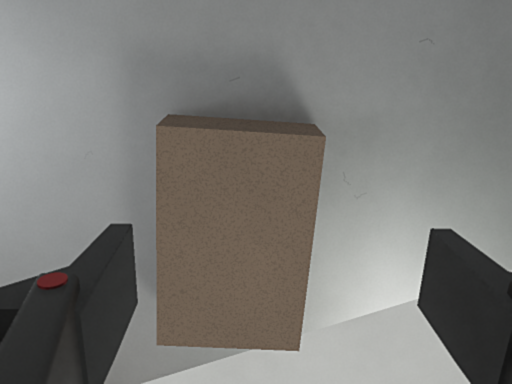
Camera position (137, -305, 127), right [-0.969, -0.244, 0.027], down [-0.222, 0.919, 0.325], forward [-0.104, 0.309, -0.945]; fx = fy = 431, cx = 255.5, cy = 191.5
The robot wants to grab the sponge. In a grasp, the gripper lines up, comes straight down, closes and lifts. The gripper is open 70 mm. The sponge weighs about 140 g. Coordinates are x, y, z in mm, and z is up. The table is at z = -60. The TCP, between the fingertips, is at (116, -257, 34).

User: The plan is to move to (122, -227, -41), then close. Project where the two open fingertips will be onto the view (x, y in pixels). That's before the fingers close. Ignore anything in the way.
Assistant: (152, 238) and (316, 241)

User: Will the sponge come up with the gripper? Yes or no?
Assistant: Yes

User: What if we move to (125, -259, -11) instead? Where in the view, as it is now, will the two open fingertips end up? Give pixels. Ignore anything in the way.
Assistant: (143, 190) and (350, 194)

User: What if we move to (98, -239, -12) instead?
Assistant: (209, 255) and (402, 258)
